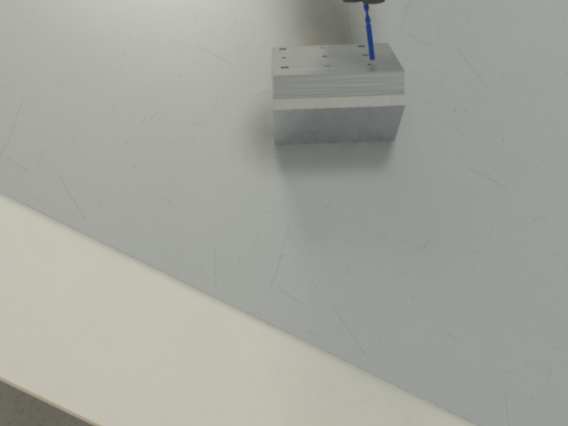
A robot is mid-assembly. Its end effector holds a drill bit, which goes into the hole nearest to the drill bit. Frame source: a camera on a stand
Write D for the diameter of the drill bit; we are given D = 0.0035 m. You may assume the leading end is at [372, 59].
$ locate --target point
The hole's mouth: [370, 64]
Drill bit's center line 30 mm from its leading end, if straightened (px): [372, 13]
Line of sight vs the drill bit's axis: 81°
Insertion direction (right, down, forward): [0.03, 0.92, 0.38]

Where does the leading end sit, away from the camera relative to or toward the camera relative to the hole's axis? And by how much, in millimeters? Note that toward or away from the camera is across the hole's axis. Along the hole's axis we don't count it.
Unclear from this view: somewhere between 3.0 mm toward and 9.0 mm away. A closer look or another angle would help.
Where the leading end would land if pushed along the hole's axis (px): [372, 63]
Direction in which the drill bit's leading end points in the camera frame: [0.15, 0.94, 0.31]

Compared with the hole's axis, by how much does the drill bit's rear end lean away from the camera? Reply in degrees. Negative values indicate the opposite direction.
4

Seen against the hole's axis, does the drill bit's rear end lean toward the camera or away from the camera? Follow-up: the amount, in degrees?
Away, 4°

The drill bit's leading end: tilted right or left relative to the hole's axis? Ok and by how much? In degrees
Right, 7°
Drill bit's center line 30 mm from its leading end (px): [367, 13]
